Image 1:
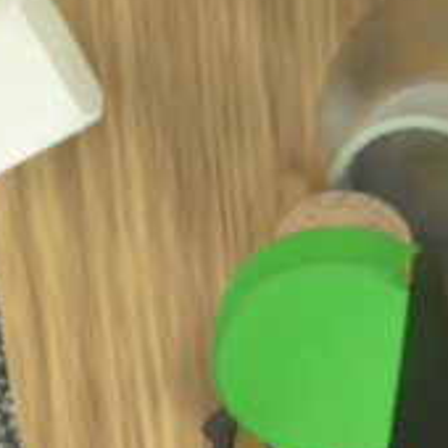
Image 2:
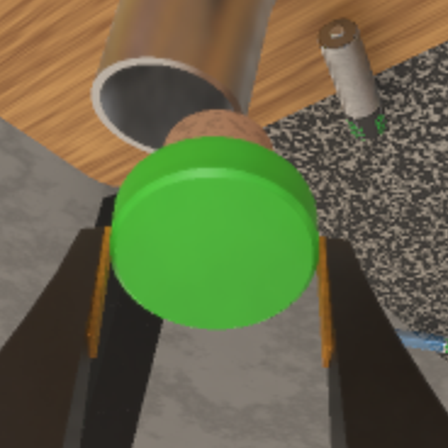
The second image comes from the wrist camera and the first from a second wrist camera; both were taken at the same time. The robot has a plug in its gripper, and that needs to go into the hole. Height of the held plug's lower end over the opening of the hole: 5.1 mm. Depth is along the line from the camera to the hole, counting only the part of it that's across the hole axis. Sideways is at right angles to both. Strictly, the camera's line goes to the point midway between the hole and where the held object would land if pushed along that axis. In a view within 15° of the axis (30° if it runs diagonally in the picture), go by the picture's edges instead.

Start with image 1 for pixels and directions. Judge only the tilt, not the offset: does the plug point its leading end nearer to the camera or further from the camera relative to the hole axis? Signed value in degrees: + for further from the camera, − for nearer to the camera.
-14
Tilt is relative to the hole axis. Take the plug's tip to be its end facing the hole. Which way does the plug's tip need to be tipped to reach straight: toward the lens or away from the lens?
Away from the lens, by 14°.
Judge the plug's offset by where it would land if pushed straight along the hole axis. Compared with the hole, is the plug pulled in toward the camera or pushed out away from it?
Pushed out
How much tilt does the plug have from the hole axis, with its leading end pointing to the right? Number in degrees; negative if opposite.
-16
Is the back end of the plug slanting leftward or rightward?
It slants rightward.
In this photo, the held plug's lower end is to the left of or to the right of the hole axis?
Left
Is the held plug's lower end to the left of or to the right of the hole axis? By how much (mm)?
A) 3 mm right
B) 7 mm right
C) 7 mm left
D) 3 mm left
C
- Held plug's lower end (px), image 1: (343, 249)
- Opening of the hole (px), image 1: (416, 211)
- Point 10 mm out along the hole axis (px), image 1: (408, 229)
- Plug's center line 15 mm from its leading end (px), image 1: (341, 312)
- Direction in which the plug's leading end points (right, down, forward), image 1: [0.02, -0.67, 0.74]
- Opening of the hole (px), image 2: (167, 111)
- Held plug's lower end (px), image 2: (218, 157)
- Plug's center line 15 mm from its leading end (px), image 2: (216, 208)
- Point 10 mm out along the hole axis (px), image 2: (155, 156)
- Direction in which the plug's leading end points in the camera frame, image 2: [0.02, -0.67, 0.74]
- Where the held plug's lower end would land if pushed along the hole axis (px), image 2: (223, 134)
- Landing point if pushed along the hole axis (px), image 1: (349, 239)
